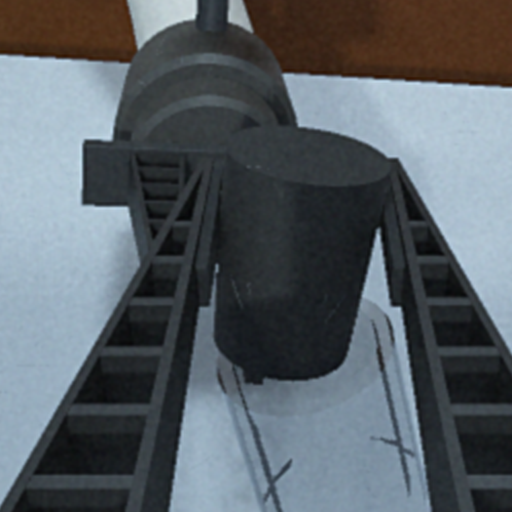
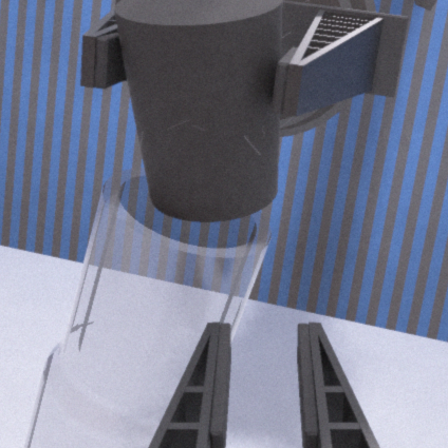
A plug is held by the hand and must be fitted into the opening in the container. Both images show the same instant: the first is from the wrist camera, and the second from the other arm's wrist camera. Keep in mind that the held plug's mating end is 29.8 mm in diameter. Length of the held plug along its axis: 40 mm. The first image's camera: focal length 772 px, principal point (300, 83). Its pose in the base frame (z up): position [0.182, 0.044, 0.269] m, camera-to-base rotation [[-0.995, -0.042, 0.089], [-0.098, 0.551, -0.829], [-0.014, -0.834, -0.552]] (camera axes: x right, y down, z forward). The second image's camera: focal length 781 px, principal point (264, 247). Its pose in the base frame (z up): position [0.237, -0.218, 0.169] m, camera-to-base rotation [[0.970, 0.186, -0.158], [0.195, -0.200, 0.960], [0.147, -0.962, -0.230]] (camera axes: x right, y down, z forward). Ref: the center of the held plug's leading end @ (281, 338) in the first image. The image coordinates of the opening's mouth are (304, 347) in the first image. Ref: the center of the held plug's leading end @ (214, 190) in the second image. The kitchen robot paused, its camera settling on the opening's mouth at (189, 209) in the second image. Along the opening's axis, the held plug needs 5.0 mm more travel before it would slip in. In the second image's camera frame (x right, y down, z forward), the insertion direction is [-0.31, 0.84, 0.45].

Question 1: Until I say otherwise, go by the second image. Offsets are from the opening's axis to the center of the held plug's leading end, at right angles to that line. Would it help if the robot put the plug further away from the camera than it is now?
No
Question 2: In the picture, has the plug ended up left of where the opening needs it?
No
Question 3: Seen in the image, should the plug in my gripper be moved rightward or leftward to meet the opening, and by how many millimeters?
Leftward, 3.9 mm
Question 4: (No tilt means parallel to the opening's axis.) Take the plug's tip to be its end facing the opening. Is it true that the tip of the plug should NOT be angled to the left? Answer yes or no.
no
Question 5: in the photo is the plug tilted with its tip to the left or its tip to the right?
right
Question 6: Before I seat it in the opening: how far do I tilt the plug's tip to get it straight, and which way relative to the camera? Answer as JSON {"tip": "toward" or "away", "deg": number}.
{"tip": "toward", "deg": 5}
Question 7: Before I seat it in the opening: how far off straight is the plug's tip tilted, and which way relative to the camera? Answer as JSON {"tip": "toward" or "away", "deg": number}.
{"tip": "away", "deg": 5}
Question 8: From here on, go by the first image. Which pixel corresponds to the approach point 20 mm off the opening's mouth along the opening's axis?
(283, 266)
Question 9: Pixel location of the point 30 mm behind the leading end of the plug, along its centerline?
(301, 201)
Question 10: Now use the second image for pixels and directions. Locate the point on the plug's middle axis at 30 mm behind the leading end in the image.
(203, 53)
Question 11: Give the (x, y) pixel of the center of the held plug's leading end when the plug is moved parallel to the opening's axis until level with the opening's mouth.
(207, 210)
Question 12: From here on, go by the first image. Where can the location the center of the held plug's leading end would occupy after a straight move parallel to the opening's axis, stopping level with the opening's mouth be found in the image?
(286, 358)
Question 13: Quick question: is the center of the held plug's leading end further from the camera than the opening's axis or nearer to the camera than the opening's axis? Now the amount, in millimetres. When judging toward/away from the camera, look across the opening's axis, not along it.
nearer, 1.7 mm
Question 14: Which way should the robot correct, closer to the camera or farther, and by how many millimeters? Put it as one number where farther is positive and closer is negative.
+1.7 mm
